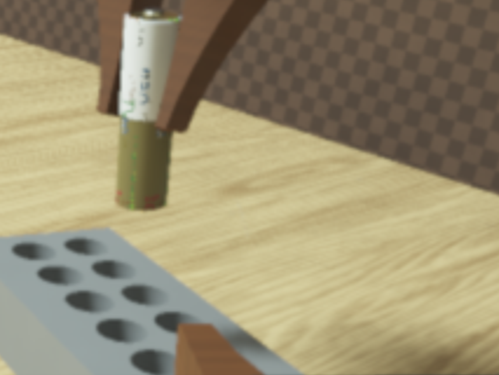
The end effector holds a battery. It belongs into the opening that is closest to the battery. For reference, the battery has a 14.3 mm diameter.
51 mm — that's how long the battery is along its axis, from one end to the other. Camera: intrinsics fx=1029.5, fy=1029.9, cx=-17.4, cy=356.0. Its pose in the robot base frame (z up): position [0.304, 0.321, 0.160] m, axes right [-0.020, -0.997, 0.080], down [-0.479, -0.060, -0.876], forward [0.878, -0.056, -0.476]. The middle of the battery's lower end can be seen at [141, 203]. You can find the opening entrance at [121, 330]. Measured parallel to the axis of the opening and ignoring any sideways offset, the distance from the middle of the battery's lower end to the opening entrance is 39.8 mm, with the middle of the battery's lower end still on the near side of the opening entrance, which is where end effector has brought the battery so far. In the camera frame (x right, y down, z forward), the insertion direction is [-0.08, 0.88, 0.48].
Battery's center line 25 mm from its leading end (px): [147, 113]

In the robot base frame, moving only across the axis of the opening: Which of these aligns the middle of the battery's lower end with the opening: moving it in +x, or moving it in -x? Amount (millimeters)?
1 mm +x
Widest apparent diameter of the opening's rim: 53 px
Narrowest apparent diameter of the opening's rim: 23 px

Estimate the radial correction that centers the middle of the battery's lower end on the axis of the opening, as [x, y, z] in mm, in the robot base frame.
[0.5, -0.5, 0.0]
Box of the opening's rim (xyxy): [95, 318, 148, 342]

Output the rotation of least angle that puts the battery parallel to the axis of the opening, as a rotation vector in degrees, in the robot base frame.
[5, 0, 0]
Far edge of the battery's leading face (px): [142, 194]

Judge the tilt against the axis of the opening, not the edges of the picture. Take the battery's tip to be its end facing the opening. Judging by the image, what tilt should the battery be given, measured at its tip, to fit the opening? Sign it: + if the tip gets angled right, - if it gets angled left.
-5°

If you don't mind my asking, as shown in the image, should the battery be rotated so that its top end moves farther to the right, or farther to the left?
Its top end should move 5° farther to the right.

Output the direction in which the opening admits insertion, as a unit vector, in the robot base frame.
[0.00, 0.00, -1.00]
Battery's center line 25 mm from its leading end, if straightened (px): [155, 113]

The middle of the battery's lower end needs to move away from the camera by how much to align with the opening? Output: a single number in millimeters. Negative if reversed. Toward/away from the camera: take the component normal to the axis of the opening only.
1
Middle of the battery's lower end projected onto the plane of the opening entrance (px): [120, 331]
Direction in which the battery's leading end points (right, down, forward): [0.01, 0.88, 0.48]

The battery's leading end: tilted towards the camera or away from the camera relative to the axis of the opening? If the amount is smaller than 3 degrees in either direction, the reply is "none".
none
